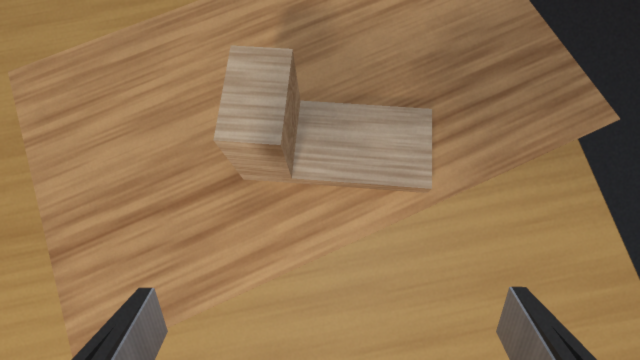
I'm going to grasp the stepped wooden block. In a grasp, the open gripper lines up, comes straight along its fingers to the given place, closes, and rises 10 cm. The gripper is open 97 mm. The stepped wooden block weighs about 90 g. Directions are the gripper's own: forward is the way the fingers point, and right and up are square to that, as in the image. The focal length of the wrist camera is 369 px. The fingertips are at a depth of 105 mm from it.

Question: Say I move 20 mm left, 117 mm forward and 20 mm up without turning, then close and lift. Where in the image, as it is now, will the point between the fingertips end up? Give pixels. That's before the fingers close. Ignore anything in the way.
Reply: [291, 114]

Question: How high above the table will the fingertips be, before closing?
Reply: 42 mm

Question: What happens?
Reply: It's held firmly, and lifts cleanly.

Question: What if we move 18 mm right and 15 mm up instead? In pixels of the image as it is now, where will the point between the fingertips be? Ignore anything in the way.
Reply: [397, 269]

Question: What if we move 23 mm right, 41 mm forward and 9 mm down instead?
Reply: [388, 244]

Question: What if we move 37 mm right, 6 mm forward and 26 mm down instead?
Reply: [443, 352]
